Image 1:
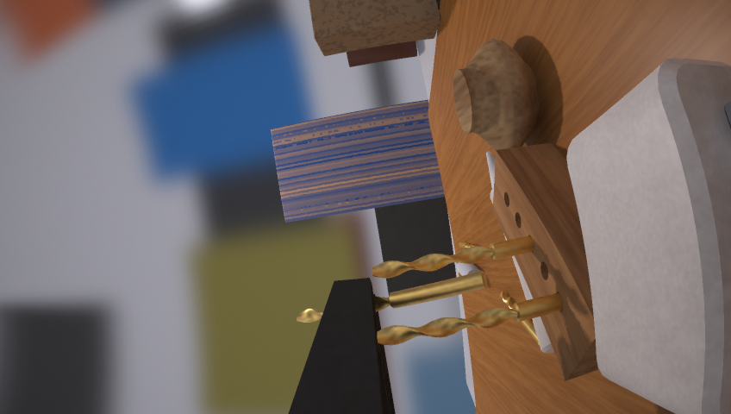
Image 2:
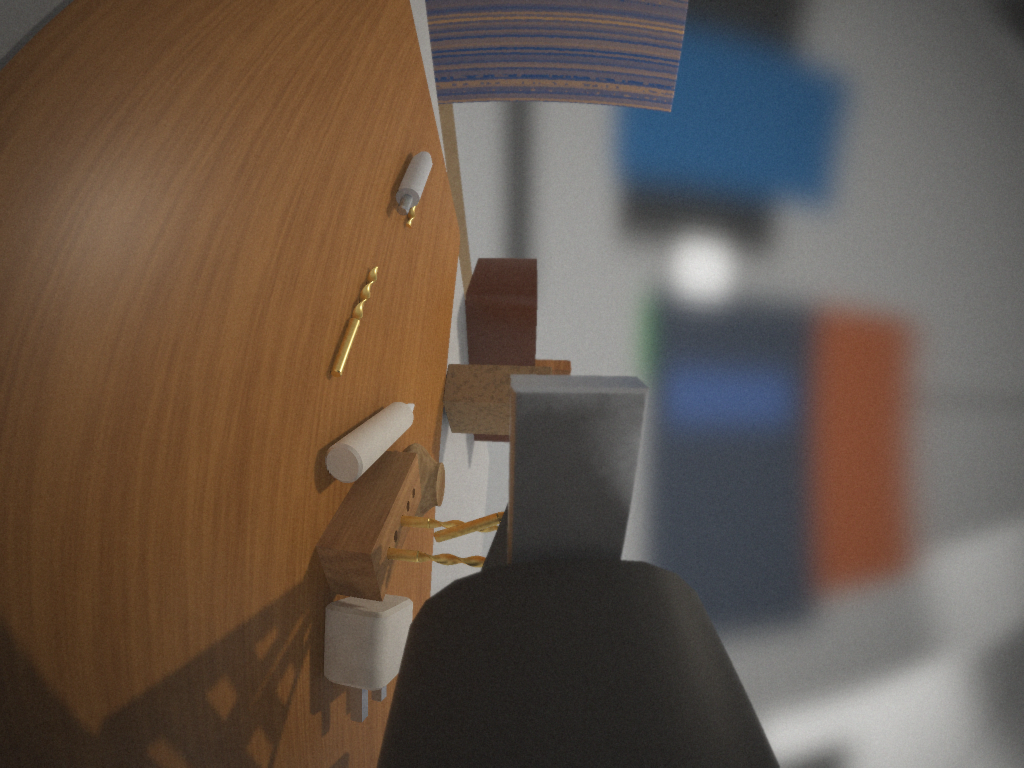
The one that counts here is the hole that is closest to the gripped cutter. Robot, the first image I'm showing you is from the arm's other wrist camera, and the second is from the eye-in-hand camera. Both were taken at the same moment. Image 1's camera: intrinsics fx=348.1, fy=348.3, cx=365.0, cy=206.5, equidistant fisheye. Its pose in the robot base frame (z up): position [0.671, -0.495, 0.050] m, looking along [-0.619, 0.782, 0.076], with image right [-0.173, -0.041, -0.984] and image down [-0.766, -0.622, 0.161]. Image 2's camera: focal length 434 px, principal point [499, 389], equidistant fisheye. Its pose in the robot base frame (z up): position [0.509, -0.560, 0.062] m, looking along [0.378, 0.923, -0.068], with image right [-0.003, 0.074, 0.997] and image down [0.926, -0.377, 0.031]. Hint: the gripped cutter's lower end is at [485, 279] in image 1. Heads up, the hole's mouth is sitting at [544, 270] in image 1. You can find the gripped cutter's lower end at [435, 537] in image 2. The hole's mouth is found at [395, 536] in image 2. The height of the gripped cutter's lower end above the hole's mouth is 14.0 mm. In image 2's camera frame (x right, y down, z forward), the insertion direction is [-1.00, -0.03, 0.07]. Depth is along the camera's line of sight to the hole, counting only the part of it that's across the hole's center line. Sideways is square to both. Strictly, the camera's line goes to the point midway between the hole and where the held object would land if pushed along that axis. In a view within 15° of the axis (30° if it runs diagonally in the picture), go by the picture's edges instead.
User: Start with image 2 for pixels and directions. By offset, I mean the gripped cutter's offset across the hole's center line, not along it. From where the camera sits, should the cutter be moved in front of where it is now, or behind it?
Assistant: in front
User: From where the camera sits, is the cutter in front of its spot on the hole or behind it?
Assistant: behind
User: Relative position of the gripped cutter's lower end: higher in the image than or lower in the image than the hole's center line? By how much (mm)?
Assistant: 1 mm higher
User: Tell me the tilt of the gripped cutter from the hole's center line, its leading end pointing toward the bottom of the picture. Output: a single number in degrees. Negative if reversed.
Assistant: 21
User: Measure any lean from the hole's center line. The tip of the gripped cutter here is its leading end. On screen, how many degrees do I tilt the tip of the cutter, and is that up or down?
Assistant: 21°, up
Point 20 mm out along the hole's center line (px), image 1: [460, 288]
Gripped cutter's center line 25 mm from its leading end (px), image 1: [384, 302]
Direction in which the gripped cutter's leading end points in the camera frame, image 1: [0.87, -0.29, -0.40]
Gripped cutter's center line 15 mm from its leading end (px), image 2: [476, 525]
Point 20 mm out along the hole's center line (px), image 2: [452, 541]
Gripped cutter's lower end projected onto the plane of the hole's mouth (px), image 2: [396, 533]
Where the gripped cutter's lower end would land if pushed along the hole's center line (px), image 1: [542, 266]
